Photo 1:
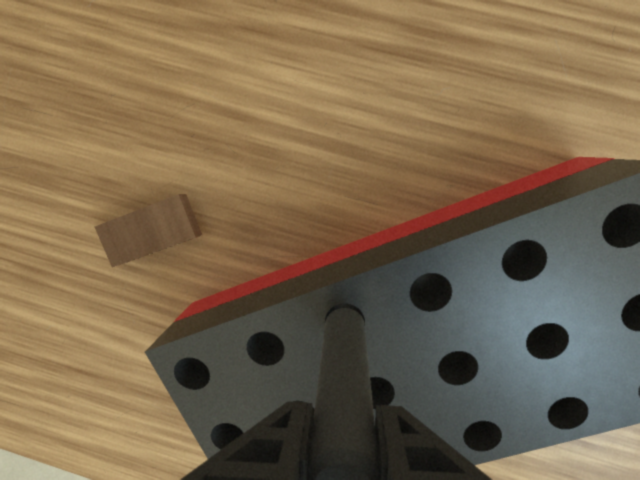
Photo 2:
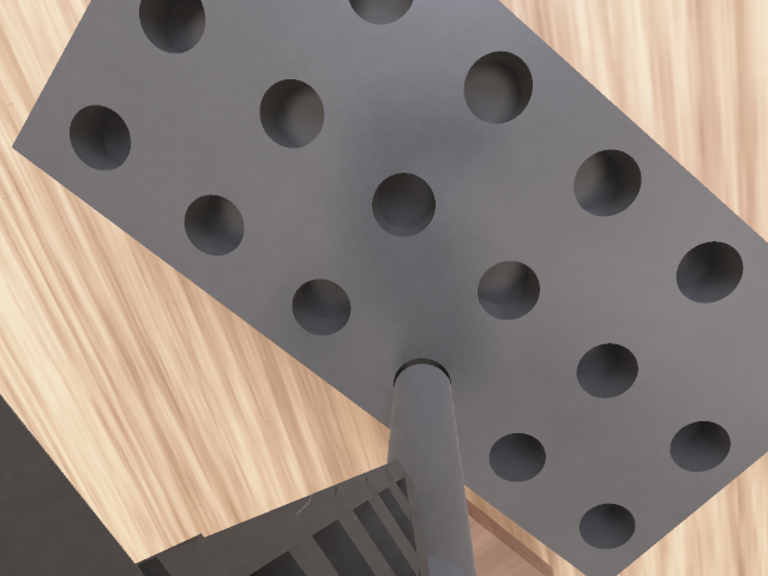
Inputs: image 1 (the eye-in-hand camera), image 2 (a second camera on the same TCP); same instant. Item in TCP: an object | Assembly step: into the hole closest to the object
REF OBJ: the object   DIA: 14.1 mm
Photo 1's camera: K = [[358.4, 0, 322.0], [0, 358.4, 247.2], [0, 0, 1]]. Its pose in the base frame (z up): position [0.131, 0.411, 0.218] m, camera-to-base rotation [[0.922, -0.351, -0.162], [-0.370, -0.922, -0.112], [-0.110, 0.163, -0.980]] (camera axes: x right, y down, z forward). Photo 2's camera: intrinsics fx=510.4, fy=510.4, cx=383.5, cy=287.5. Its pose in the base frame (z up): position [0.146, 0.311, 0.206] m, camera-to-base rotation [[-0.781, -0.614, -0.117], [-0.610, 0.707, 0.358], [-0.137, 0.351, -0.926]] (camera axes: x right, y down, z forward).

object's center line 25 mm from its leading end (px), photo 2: [423, 442]
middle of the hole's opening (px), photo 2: [422, 384]
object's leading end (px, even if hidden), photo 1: [344, 323]
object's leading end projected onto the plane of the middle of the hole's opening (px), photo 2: [422, 384]
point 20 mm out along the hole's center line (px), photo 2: [422, 426]
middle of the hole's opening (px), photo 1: [344, 321]
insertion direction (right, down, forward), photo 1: [0.07, -0.27, 0.96]
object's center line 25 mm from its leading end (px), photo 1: [344, 364]
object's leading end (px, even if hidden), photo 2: [422, 386]
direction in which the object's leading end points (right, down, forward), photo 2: [0.07, -0.27, 0.96]
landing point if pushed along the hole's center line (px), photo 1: [344, 322]
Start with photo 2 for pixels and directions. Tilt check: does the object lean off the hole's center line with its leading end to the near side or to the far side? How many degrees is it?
0.0 degrees
